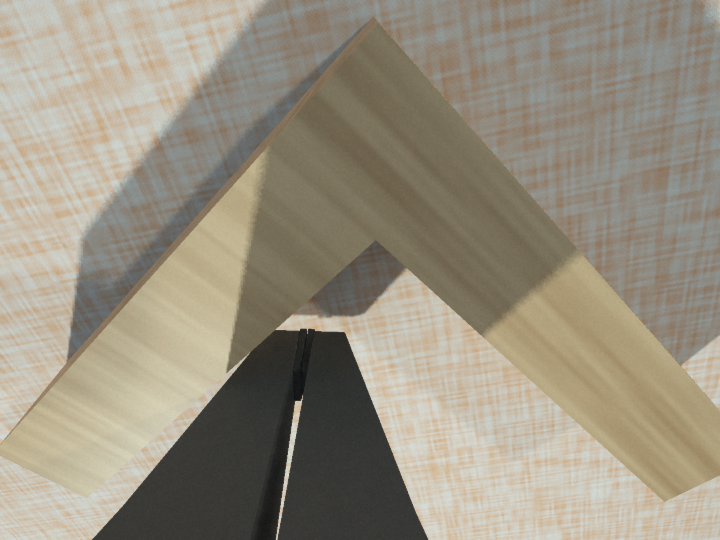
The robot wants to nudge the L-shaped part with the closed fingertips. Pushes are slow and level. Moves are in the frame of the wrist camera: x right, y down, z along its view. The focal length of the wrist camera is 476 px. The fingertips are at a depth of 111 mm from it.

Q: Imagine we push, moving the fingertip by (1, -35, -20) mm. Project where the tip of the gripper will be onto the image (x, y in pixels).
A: (302, 178)

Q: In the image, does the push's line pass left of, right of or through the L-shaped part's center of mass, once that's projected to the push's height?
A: Left of it

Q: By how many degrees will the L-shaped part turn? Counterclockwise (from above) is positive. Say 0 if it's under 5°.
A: -25

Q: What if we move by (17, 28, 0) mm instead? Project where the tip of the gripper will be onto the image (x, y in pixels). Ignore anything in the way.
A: (379, 462)
